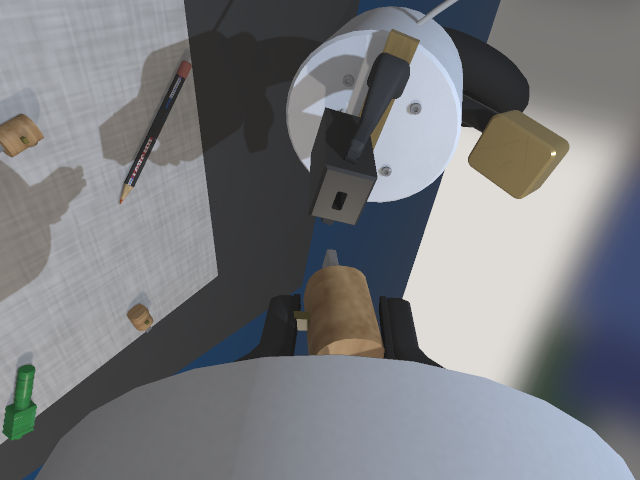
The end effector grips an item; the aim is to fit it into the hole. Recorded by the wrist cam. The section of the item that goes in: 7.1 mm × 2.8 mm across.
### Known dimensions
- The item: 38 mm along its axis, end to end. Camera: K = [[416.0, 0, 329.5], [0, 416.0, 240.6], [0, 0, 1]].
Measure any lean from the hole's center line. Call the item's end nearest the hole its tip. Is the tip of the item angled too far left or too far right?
Too far left

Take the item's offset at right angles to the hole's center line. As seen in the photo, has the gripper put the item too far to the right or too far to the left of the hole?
It has put it too far to the left.

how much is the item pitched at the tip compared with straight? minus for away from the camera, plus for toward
-3°

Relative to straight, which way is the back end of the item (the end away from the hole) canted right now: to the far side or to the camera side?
Camera side

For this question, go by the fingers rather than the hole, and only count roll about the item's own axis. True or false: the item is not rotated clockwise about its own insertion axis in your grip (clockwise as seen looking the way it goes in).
False
